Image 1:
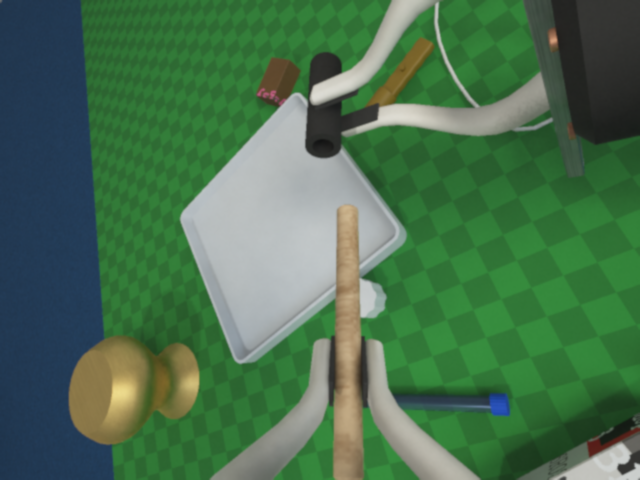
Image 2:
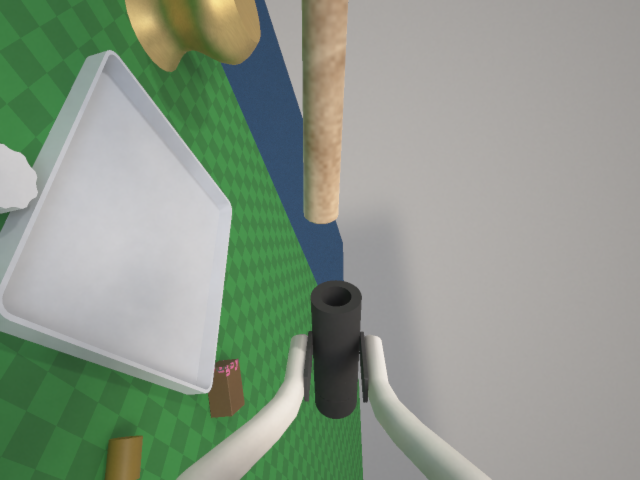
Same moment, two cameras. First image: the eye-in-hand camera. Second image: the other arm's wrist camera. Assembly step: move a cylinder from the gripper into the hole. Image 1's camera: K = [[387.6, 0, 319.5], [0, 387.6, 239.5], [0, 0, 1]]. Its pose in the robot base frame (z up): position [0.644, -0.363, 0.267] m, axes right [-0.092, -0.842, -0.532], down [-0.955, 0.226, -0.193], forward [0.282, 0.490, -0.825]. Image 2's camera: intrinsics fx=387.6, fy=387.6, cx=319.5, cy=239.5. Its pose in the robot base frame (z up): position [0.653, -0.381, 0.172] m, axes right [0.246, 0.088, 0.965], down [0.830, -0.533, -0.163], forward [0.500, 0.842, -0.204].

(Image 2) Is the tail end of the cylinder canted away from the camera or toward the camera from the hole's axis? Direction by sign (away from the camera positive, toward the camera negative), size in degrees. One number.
-1
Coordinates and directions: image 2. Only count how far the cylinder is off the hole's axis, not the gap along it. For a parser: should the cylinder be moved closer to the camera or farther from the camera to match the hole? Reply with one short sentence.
It should be moved farther from the camera.
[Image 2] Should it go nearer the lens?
No
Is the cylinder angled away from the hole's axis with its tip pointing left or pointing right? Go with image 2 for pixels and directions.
Left
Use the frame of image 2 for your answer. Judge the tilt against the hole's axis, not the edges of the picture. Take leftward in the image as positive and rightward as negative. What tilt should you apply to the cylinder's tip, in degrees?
-2°
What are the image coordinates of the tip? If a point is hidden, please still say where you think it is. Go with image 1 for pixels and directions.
(347, 209)
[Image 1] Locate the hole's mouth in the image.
(323, 146)
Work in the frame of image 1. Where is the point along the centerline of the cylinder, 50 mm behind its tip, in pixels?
(348, 362)
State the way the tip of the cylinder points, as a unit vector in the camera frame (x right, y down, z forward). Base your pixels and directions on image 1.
[0.03, -0.87, 0.50]
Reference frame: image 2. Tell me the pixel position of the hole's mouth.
(336, 296)
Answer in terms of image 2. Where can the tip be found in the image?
(320, 216)
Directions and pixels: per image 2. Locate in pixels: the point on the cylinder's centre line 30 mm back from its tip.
(323, 61)
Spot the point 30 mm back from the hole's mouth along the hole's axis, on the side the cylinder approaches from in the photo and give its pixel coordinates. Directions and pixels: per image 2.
(336, 194)
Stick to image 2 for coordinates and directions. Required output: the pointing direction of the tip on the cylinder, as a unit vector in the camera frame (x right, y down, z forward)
[-0.01, 0.83, 0.55]
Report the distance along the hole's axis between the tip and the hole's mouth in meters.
0.029 m
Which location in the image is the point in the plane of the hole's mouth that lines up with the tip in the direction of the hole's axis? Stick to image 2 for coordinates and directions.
(323, 318)
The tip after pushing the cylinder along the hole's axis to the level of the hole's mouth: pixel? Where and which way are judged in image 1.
(347, 142)
